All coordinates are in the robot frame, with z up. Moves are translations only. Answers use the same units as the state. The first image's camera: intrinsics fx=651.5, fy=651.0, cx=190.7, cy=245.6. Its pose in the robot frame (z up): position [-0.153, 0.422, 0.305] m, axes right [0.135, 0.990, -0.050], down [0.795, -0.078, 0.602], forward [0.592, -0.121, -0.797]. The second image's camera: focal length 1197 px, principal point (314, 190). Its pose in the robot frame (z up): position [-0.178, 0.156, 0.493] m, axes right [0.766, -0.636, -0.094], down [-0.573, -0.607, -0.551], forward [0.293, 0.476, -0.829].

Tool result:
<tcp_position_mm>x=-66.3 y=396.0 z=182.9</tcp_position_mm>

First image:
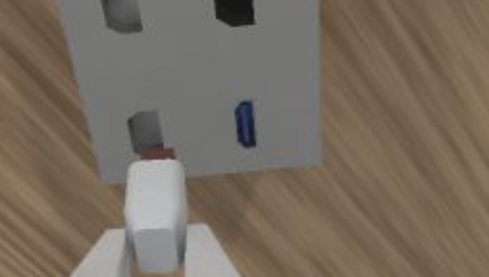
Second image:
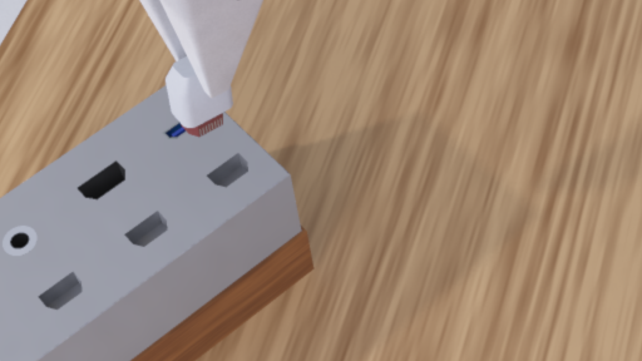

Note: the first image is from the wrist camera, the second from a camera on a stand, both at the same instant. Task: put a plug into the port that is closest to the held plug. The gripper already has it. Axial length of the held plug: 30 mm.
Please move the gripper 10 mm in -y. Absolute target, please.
x=-66.3 y=386.0 z=182.9

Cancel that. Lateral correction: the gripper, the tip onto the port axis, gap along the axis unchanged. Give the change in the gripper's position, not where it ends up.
x=1.4 y=-6.5 z=0.0
